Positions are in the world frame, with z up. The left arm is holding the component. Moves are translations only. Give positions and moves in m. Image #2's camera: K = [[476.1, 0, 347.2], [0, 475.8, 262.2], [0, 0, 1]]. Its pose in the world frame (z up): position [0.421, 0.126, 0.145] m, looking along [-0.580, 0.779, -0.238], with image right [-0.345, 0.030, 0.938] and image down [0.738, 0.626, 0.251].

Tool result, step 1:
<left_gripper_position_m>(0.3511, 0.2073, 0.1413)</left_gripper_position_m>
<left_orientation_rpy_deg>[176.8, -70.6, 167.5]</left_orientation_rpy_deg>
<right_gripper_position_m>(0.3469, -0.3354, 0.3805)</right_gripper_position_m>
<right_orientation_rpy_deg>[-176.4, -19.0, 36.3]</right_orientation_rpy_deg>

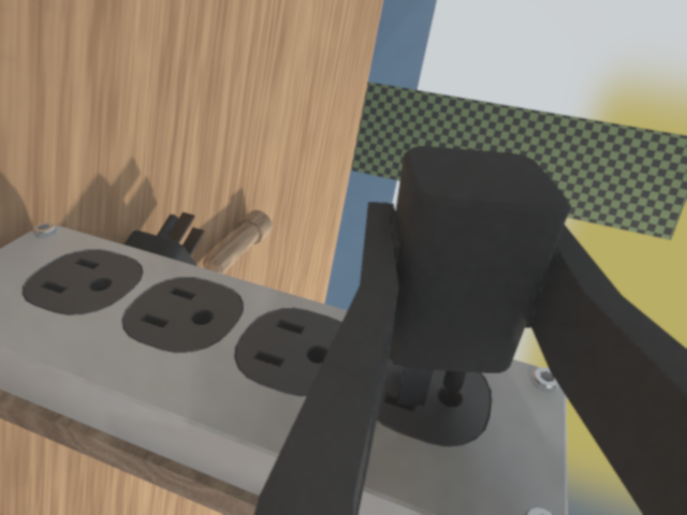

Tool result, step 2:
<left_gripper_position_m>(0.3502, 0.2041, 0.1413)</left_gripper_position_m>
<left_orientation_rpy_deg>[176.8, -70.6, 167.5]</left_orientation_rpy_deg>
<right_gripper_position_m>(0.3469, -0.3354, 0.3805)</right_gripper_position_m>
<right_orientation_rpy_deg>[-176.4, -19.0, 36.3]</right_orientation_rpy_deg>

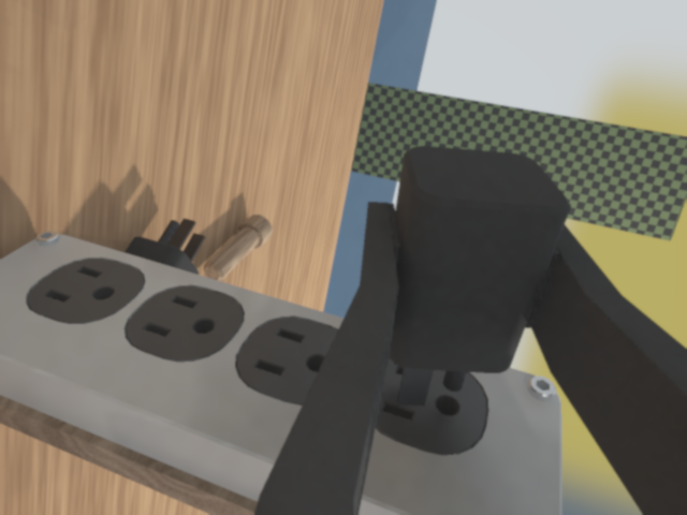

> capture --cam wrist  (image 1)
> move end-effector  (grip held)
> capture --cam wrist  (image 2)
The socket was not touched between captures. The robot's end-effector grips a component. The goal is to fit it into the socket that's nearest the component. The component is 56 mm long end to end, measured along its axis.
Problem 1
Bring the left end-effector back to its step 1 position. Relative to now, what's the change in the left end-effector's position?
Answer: (0.0009, 0.0032, 0.0000)
